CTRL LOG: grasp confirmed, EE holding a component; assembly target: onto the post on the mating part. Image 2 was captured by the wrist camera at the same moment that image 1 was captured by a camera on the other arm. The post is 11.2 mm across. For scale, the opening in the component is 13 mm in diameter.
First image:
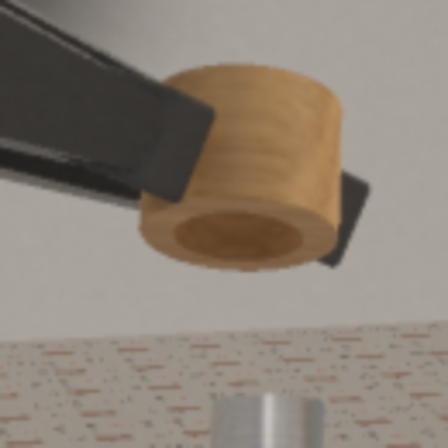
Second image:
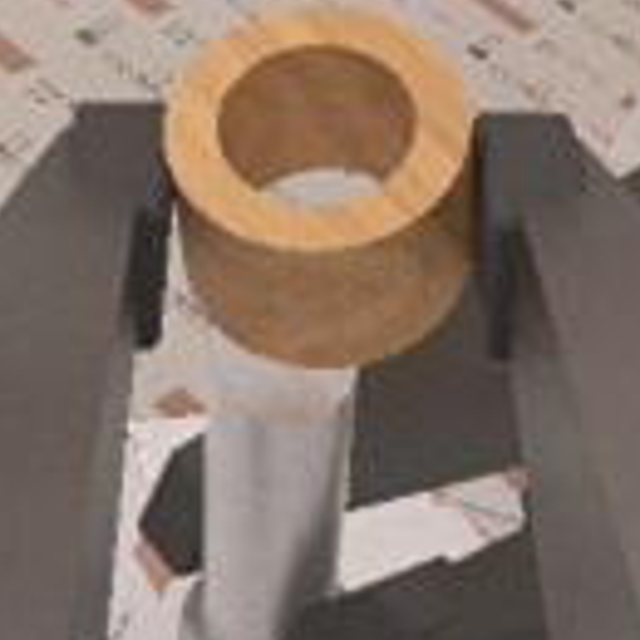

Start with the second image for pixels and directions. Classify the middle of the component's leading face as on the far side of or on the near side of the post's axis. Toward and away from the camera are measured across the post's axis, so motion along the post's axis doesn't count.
Near side
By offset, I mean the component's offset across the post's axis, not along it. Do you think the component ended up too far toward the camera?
Yes
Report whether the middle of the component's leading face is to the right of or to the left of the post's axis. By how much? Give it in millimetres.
Right, 2.7 mm
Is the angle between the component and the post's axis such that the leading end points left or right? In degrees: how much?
Right, 5 deg
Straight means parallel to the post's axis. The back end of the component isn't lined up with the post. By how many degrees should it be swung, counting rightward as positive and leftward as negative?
+5°
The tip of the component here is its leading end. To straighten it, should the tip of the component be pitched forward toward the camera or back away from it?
The tip should be pitched forward toward the camera.
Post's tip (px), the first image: (268, 404)
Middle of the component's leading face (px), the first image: (238, 237)
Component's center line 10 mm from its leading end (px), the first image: (242, 144)
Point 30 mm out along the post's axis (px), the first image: (273, 111)
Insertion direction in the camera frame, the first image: [-0.02, 0.99, -0.16]
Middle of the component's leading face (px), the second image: (326, 246)
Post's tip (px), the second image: (282, 358)
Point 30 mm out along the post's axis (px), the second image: (296, 93)
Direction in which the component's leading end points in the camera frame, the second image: [0.07, 0.71, 0.70]
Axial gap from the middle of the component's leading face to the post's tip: 16.6 mm
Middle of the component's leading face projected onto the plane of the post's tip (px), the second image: (317, 385)
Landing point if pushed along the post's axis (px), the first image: (234, 402)
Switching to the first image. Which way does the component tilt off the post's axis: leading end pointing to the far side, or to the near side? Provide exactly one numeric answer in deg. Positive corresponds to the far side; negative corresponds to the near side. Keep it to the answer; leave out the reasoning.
-5
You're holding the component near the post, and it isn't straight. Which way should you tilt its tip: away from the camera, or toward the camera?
away
